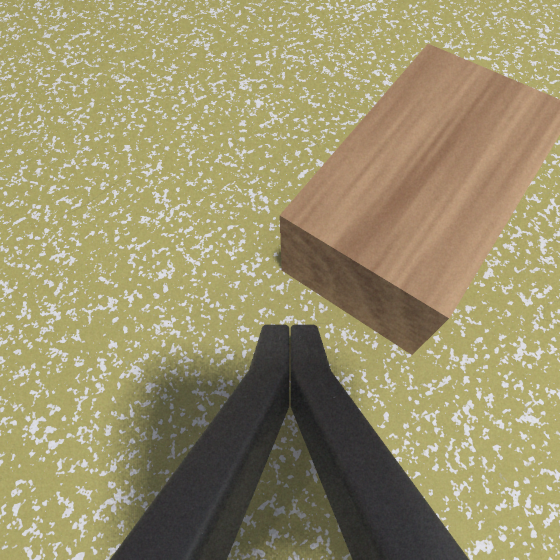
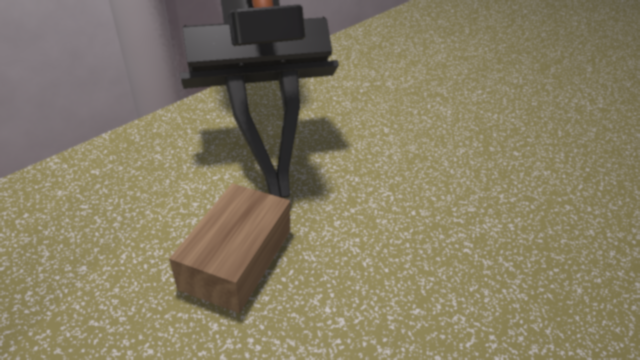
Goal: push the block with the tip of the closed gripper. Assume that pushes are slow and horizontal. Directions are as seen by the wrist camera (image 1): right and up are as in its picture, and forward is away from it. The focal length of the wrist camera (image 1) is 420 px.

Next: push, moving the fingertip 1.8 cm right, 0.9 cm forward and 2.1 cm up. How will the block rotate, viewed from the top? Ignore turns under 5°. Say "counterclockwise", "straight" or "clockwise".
straight
